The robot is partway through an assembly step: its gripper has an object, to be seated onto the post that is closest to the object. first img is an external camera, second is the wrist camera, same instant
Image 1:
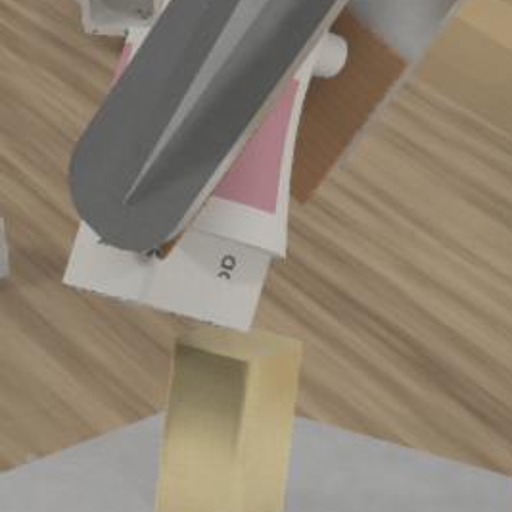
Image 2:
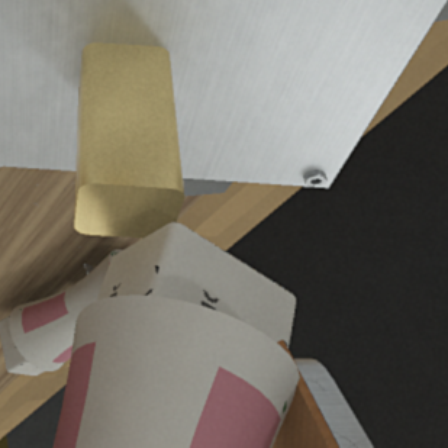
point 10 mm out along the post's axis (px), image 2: [129, 270]
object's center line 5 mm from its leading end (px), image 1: [163, 280]
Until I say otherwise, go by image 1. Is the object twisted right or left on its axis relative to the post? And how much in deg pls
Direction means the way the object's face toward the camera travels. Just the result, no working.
22° left
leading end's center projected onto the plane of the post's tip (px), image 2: [193, 242]
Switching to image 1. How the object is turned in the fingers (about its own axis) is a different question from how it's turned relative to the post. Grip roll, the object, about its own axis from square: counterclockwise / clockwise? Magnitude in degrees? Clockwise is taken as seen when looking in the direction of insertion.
24° clockwise
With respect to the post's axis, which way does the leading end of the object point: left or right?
left
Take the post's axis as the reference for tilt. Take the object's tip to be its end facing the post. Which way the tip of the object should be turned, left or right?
It should be turned to the right.
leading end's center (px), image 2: [197, 276]
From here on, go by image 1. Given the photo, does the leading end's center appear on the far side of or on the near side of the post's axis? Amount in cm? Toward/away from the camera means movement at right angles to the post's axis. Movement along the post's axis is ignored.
0.60 cm to the near side
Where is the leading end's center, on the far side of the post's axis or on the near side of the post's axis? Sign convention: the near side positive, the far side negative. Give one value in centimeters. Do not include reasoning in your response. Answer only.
0.60
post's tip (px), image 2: [127, 212]
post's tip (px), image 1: [238, 341]
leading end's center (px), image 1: [155, 309]
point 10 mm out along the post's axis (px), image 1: [245, 285]
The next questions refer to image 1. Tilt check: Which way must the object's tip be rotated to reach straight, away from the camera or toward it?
The tip must be rotated 17° away from the camera.
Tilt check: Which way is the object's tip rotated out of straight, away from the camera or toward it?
The tip is rotated 17° toward the camera.
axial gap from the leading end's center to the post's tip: 0.62 cm
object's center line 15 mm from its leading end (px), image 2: [173, 362]
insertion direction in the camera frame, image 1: [-0.16, 0.97, 0.18]
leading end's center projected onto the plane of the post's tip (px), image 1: [151, 344]
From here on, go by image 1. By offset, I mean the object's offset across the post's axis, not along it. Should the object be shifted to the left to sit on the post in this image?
No
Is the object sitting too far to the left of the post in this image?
Yes
